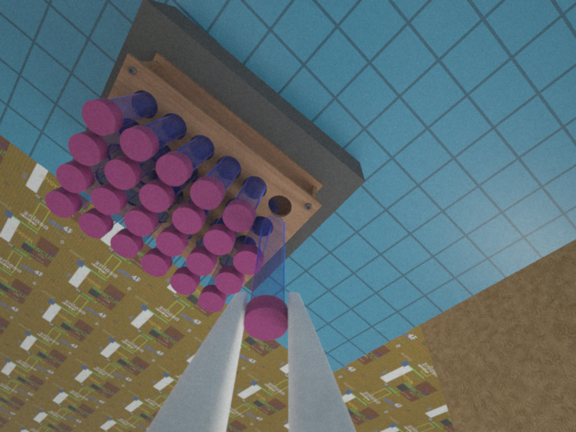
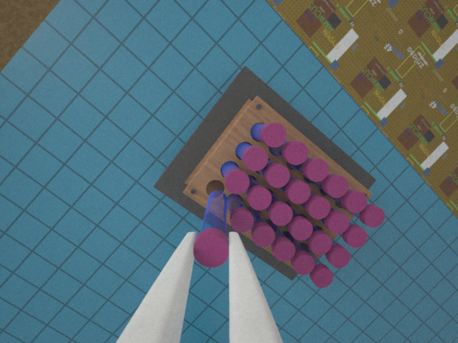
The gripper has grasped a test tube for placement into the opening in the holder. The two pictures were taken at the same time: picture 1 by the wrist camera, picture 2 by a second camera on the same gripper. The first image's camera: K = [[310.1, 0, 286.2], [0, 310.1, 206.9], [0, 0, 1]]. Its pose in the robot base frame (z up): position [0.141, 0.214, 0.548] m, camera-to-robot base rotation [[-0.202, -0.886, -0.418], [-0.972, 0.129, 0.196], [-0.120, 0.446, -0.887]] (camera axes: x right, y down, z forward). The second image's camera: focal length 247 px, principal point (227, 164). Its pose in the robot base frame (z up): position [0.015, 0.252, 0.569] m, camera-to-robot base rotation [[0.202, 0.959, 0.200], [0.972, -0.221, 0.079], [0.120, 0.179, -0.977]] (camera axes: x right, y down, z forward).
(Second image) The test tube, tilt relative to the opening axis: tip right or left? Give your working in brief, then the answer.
Tip at (217, 198)
50 mm back along its center line: (213, 233)
If it were straight, that would be at (226, 232)
The difference has a component of 12.7 px left
At about 2.15 px/mm, that's 12.7 / 2.15 = 5.9 mm
Its rear end leans asin(5.9 / 50) = 7° that way, so its tip points right
So: right
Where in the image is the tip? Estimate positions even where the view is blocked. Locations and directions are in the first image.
(273, 224)
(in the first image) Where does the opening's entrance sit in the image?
(279, 206)
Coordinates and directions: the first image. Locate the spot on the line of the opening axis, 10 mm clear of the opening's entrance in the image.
(276, 214)
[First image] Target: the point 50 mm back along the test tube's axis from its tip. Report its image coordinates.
(268, 291)
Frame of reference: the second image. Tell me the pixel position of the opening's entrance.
(215, 189)
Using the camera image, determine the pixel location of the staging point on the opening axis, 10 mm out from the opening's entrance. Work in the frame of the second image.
(216, 192)
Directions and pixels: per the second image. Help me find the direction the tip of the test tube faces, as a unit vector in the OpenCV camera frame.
[0.00, -0.19, 0.98]
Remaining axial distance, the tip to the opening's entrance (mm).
22.3 mm
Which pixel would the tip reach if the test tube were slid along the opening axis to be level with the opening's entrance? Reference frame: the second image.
(215, 189)
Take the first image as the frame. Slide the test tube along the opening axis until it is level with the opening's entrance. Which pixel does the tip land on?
(279, 205)
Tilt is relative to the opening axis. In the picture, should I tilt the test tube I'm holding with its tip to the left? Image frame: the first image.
No
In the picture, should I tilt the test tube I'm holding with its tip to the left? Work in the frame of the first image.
No
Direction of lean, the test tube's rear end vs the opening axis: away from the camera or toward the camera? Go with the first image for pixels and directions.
toward
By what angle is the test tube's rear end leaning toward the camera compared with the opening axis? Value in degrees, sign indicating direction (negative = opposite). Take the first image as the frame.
+2
